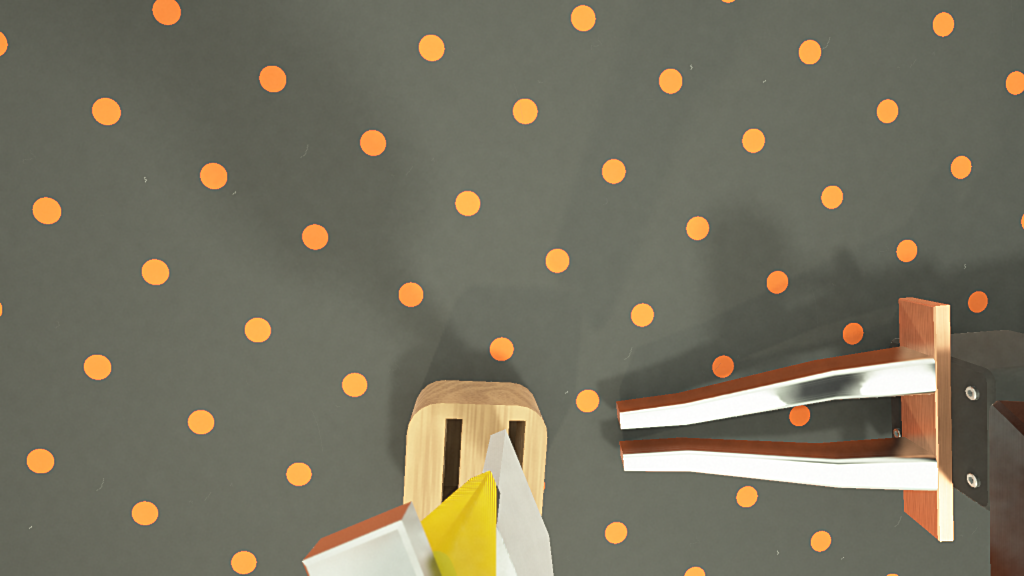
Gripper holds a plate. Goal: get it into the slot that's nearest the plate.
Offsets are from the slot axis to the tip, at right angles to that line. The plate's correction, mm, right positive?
-1 mm

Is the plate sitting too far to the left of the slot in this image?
No

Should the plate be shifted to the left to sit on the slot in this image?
Yes

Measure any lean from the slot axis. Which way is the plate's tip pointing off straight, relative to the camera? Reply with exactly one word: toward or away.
away

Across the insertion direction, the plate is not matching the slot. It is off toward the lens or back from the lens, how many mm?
Toward the lens, 3 mm.

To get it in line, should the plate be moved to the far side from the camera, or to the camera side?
To the far side from the camera, 3 mm.

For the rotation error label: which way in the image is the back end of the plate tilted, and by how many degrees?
Left, 4.5°

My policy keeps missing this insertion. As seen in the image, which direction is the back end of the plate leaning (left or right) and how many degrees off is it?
Left, 4.5 degrees

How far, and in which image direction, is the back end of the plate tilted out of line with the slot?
4.5° to the left

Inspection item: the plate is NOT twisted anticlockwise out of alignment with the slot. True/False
False

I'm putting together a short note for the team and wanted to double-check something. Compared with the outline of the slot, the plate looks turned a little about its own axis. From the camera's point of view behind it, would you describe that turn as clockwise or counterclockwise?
Counterclockwise

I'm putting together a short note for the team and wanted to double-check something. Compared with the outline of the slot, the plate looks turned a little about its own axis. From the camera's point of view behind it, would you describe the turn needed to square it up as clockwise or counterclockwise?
Clockwise
